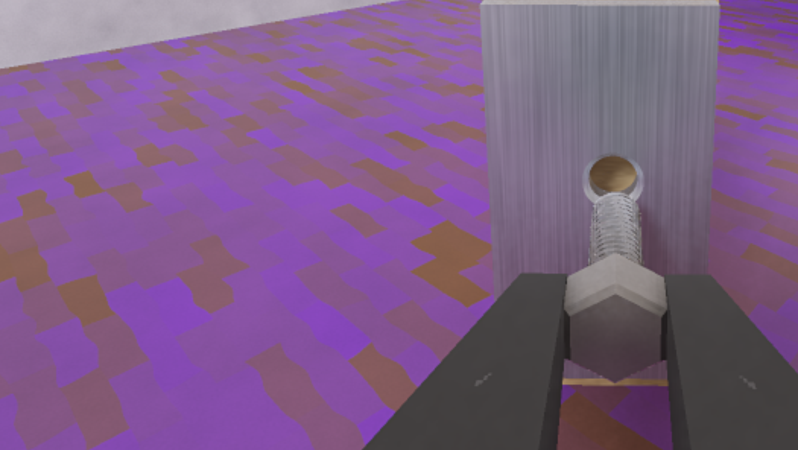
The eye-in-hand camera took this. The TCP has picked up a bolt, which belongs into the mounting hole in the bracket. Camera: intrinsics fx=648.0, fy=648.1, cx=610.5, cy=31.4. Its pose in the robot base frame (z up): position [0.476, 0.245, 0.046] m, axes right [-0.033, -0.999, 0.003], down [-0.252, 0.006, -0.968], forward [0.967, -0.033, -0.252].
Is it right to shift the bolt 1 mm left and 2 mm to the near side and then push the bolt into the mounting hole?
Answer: Yes. It's already straight, so go ahead.

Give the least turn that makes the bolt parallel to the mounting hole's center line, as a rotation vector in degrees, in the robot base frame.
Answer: [0, 0, 0]

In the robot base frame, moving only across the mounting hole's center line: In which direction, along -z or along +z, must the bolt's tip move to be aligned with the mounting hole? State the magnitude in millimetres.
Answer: +z, 2 mm

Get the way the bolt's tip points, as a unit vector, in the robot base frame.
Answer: [1.00, -0.04, 0.00]

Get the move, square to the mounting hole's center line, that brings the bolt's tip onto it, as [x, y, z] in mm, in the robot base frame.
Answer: [0.0, 0.7, 1.5]

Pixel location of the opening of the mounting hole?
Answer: (613, 181)

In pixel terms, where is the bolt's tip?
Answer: (616, 212)

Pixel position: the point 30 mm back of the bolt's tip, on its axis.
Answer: (615, 310)

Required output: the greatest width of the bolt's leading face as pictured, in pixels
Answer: 47 px

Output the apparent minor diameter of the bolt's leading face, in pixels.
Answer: 42 px

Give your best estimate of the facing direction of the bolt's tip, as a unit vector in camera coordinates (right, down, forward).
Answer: [0.01, -0.25, 0.97]

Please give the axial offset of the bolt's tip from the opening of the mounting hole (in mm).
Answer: 11 mm

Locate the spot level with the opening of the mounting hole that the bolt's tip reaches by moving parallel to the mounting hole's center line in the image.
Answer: (616, 187)

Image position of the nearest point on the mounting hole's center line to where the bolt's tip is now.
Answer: (612, 206)
